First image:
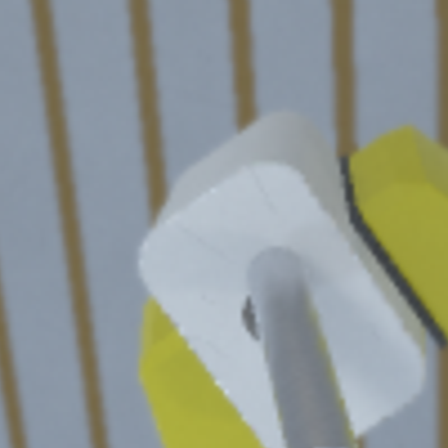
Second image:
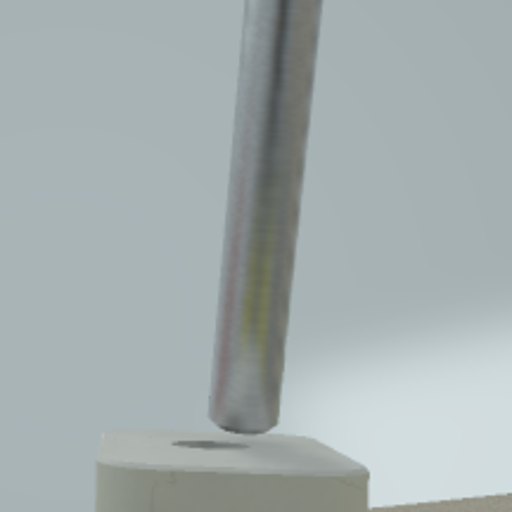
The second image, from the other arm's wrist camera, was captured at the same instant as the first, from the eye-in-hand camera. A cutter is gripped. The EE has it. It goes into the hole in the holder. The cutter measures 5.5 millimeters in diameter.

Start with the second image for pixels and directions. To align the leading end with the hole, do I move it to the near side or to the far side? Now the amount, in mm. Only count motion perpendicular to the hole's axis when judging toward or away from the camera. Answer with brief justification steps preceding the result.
The second image: leading end at (242, 424), hole at (210, 445)
The first image: leading end at (275, 272), hole at (274, 315)
Let g be the gap along the axis, d the offset away from the second image's camera, and s the offset to the right in the second image
s ≈ 2.4 mm
In the second image it looks 1.7 mm out along the axis: 1.0 g + 0.1 d = 1.7
In the first image it looks -3.8 mm out along the axis: 0.29 g - 0.7 d - 0.65 s = -3.8
Solving: g = 1.3 mm, d = 3.7 mm
Final answer: Near side, 3.7 mm
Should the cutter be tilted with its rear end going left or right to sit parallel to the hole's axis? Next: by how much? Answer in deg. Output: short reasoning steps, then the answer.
Leading end at (242, 424)
20 mm back along its center line: (267, 170)
If it were straight, that would be at (249, 170)
The difference has a component of 16.2 px right
At about 13.25 px/mm, that's 16.2 / 13.25 = 1.2 mm
Its rear end leans asin(1.2 / 20) = 3° that way, so its leading end points left
Final answer: Left, 3 degrees
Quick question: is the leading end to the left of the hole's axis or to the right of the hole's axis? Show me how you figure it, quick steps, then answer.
Leading end at (242, 424), hole at (210, 445)
Gap along the axis ≈ 1.3 mm
Pushed straight in, it lands at (241, 441)
Its miss has a component of 31.4 px right
Scale that way ≈ 13.12 px/mm
Offset = 31.4 / 13.12 = 2.4 mm
Final answer: Right
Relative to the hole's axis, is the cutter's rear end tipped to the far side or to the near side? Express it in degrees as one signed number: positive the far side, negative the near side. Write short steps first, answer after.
If it were straight, the cutter would be seen about 86° from end-on
It's seen about 71° from end-on
Its rear end leans 86 - 71 = 15° to the near side, so its leading end points to the far side
Final answer: -15
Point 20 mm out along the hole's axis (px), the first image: (258, 384)
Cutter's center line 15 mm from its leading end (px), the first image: (296, 352)
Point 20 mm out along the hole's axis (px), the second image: (217, 180)
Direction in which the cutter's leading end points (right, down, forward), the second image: [-0.05, 0.97, 0.25]
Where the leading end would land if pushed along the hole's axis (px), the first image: (276, 268)
